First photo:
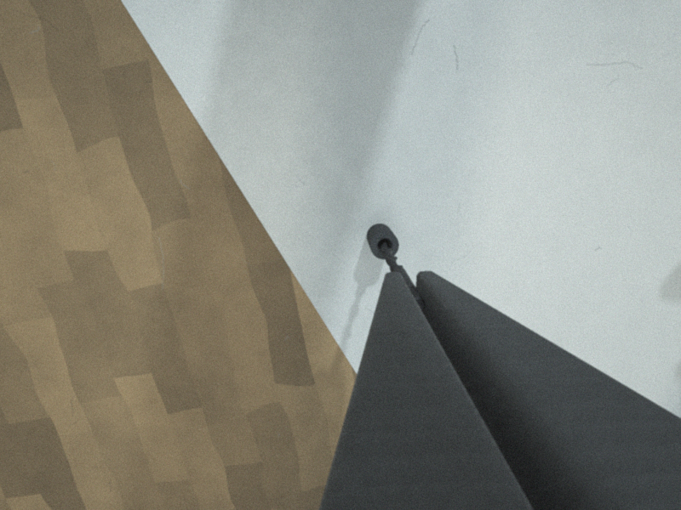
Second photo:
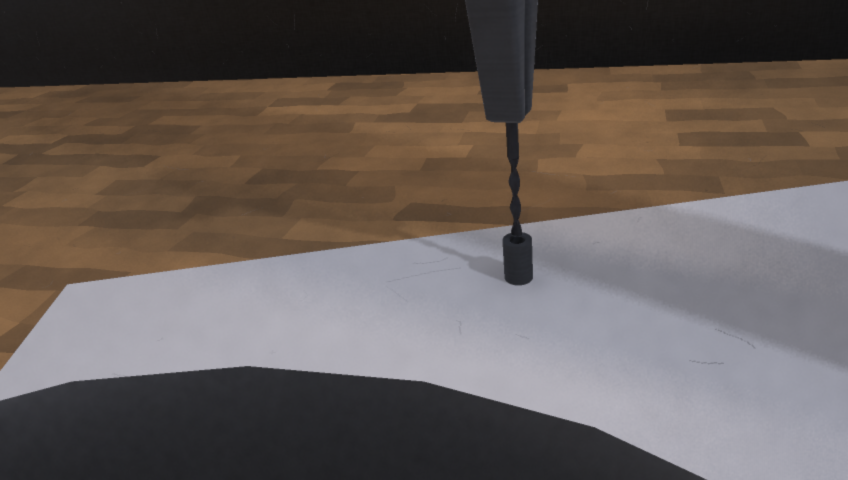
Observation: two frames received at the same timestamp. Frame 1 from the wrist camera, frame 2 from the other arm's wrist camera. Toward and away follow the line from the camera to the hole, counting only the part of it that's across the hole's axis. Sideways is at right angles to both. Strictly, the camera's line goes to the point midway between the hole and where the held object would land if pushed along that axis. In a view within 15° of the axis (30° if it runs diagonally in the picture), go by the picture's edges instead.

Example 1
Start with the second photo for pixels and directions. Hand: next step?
It's lined up and straight, so push it straight in.
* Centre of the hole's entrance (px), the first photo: (384, 245)
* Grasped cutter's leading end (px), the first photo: (385, 247)
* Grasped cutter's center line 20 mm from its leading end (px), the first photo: (391, 258)
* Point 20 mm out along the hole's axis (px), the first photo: (390, 256)
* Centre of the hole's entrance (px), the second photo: (517, 239)
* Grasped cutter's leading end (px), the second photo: (516, 234)
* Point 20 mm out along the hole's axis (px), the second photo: (515, 203)
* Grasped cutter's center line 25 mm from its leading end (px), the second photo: (514, 188)
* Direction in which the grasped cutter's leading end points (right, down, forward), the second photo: [0.11, 0.86, 0.50]
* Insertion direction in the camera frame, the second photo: [0.11, 0.86, 0.50]
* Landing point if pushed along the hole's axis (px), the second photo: (516, 239)
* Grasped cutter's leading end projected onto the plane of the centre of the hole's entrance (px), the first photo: (384, 246)

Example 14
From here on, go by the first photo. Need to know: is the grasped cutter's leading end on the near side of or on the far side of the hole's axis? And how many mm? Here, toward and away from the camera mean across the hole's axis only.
0.1 mm to the far side
